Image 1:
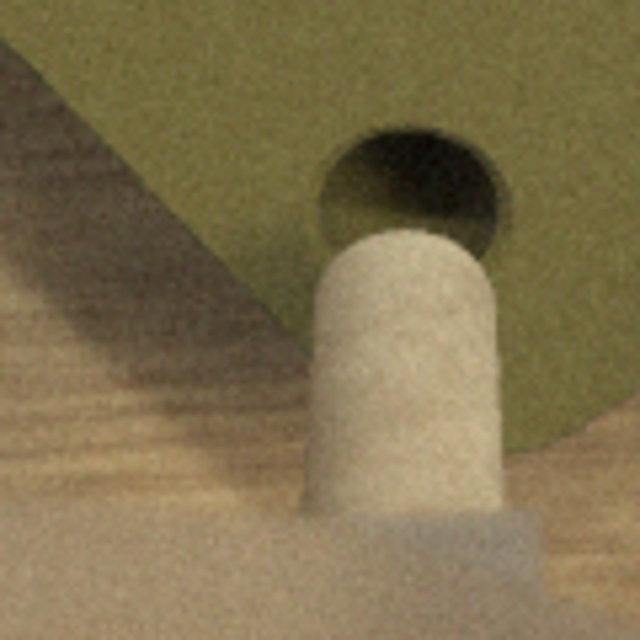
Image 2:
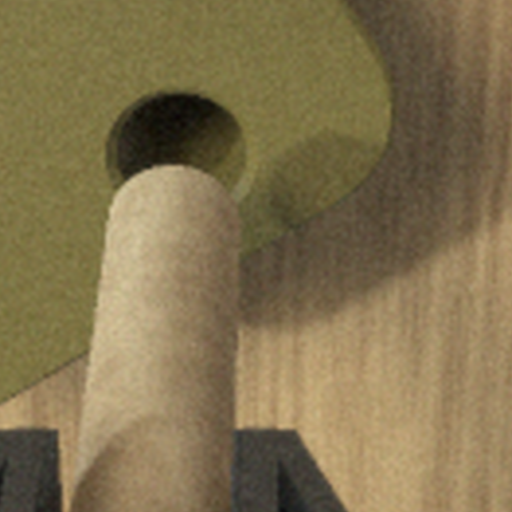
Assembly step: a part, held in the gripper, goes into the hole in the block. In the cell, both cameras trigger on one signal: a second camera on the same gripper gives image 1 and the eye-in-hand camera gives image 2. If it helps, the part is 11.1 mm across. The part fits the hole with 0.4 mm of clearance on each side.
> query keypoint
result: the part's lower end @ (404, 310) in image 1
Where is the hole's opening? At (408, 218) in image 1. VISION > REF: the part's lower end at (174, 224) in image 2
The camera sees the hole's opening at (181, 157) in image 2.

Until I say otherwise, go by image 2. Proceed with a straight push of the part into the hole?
Yes. It's lined up and straight, so push it straight in.
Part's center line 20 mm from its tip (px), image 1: (403, 491)
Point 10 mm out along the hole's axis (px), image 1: (407, 295)
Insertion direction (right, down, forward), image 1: [-0.05, -0.50, 0.86]
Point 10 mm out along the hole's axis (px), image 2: (177, 211)
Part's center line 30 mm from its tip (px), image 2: (159, 423)
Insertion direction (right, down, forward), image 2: [0.00, -0.47, 0.88]
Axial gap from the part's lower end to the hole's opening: 12.1 mm
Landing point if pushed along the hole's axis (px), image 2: (179, 159)
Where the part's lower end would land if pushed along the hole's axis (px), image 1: (406, 216)
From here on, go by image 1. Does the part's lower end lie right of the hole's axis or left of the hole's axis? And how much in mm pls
Left, 0.2 mm
